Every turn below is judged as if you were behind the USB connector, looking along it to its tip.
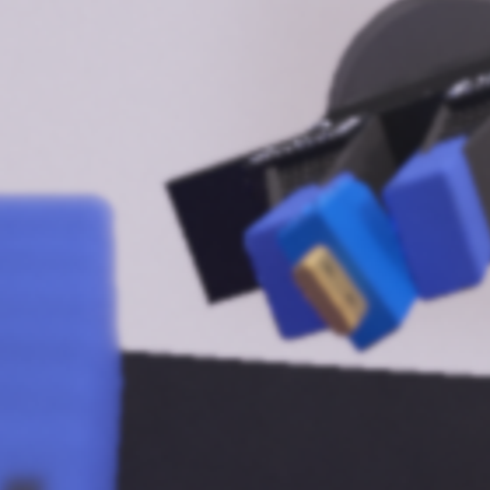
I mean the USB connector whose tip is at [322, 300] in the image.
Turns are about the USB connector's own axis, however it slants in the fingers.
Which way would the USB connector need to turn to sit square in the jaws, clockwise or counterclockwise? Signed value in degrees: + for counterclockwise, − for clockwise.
17
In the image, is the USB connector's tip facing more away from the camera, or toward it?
Toward
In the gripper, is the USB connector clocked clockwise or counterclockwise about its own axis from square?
Clockwise
